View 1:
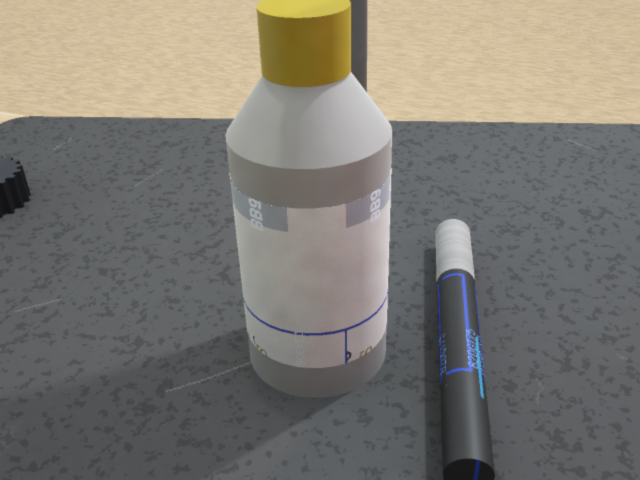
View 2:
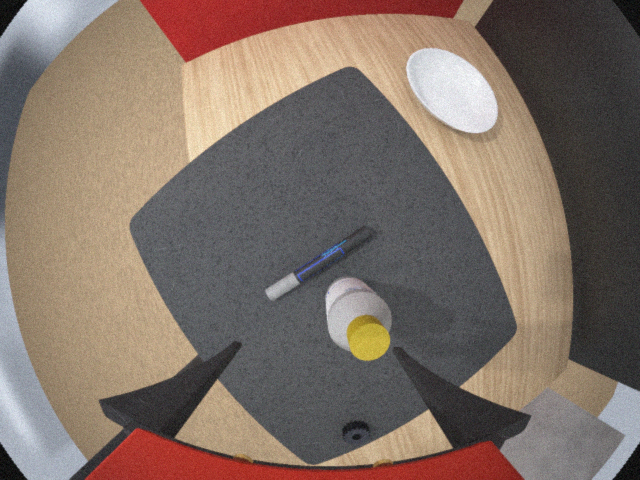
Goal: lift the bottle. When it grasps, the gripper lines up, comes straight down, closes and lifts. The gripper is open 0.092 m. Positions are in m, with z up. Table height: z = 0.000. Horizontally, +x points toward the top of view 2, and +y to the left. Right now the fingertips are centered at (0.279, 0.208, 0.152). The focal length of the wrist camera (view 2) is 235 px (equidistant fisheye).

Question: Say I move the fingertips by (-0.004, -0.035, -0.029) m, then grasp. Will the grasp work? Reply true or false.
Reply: true

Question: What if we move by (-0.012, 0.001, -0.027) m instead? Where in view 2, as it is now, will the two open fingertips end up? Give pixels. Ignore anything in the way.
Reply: (253, 344) and (379, 349)

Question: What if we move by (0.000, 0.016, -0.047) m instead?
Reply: (241, 319) and (355, 325)

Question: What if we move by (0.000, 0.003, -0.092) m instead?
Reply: (268, 306) and (363, 310)

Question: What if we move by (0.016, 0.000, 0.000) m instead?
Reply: (239, 319) and (394, 325)
